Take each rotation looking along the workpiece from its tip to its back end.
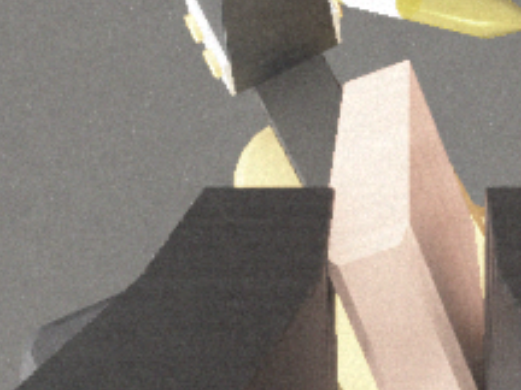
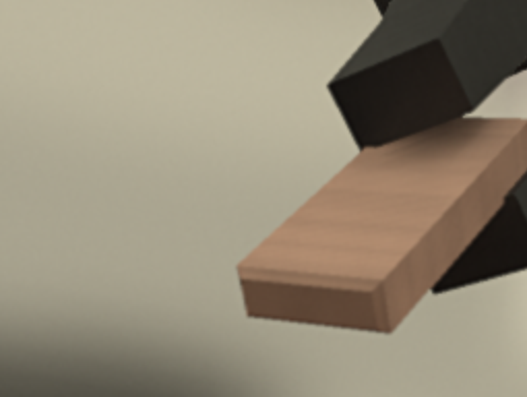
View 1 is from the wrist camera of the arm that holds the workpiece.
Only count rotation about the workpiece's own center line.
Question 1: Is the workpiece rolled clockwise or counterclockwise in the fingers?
Clockwise
